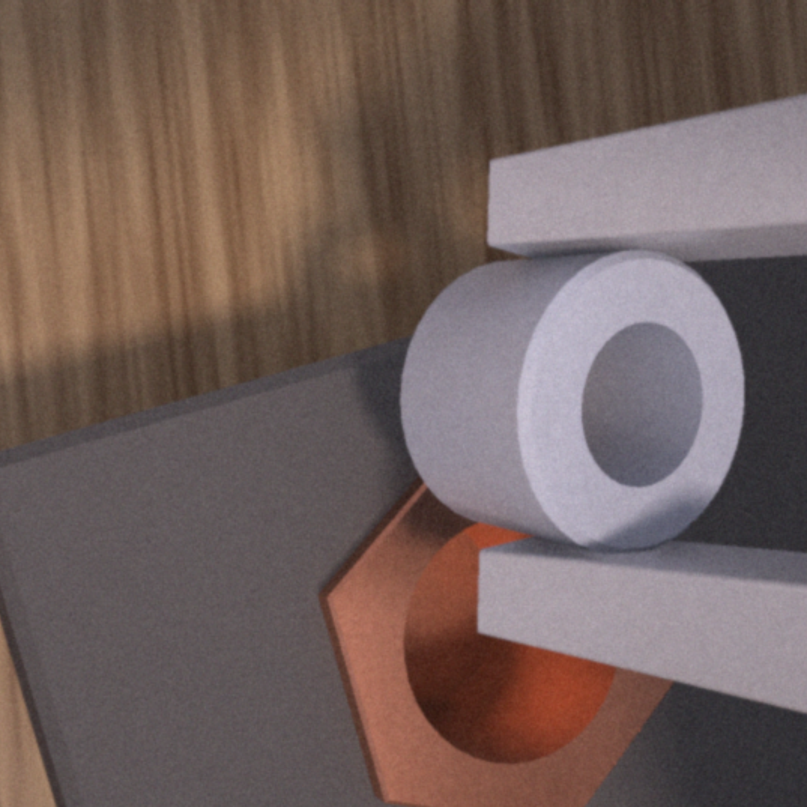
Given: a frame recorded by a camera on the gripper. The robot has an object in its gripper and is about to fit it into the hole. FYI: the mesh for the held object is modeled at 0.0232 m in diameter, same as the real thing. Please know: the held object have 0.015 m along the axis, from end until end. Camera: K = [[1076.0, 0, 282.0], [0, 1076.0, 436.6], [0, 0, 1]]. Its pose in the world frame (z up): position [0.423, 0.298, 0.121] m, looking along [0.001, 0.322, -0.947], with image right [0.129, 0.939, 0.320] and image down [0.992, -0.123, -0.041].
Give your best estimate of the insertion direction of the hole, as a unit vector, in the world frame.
[0.00, 0.00, -1.00]
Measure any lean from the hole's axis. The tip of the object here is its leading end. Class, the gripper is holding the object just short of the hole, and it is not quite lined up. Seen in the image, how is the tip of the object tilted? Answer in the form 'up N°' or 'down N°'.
up 6.7°
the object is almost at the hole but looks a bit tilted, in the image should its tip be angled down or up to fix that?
its tip should be angled down.
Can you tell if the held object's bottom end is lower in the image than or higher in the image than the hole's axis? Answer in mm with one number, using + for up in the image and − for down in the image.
22
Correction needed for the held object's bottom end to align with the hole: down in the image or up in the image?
Down
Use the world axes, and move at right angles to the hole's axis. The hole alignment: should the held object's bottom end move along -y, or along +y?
+y
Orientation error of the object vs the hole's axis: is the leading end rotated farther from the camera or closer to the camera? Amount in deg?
9.6° closer
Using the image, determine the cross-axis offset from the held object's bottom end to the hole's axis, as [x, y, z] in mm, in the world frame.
[23.2, 2.3, 0.0]
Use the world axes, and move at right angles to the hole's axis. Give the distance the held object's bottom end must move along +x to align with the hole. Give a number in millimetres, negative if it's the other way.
23
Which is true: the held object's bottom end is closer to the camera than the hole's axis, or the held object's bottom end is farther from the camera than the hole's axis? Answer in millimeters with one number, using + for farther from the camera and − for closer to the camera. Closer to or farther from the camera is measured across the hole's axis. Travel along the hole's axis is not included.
-7
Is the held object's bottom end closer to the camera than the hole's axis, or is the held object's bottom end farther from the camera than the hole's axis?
Closer
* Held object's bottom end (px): (510, 394)
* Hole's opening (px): (515, 638)
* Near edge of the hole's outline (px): (403, 635)
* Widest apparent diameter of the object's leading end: 264 px
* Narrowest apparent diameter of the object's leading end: 206 px
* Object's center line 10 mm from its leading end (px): (592, 400)
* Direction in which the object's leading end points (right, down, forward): [-0.46, -0.09, 0.88]
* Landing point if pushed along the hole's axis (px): (463, 401)
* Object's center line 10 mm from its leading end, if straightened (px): (576, 384)
